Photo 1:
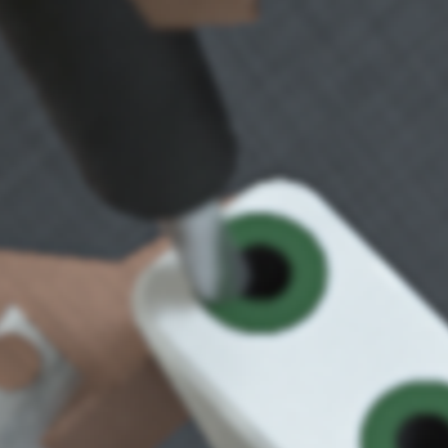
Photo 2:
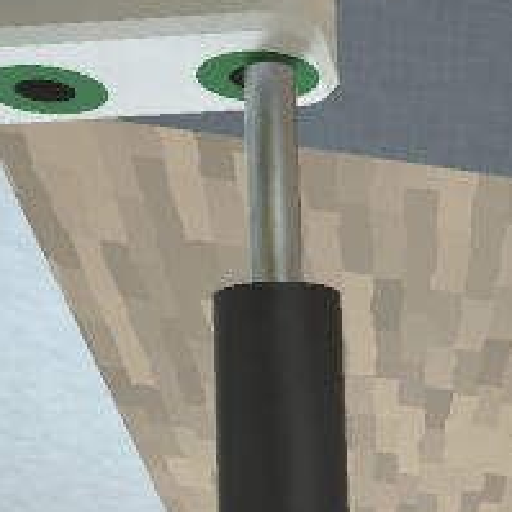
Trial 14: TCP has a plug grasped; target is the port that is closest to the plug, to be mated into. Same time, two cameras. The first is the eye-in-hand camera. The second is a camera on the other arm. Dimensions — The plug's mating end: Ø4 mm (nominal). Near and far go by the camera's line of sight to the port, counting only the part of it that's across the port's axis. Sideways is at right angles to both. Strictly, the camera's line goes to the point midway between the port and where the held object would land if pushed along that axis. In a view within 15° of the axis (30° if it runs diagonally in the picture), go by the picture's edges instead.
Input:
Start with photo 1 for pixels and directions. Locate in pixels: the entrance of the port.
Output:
[260, 273]

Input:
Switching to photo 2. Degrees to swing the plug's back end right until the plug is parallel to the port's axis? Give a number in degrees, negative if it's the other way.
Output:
0

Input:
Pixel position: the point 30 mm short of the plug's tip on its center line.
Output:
[282, 454]

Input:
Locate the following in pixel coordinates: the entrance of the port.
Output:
[258, 77]

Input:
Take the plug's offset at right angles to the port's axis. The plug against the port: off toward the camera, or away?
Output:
toward the camera

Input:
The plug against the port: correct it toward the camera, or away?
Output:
away

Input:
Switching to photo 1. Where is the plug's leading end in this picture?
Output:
[220, 279]

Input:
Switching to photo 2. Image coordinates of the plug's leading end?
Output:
[269, 65]

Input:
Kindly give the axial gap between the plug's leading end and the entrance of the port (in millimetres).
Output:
0.2 mm

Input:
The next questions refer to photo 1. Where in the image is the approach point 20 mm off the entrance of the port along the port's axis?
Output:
[197, 125]

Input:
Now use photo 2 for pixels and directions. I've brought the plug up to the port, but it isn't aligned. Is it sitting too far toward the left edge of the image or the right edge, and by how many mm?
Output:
The right edge, 0.9 mm

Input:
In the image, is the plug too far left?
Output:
No

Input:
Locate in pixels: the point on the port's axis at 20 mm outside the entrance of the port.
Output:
[266, 326]

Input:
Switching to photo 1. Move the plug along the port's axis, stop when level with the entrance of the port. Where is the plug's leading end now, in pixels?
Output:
[220, 280]

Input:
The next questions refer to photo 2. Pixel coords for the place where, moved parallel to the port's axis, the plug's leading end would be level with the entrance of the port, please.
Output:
[269, 63]

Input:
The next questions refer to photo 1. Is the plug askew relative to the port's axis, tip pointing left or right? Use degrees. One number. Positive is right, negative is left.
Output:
0
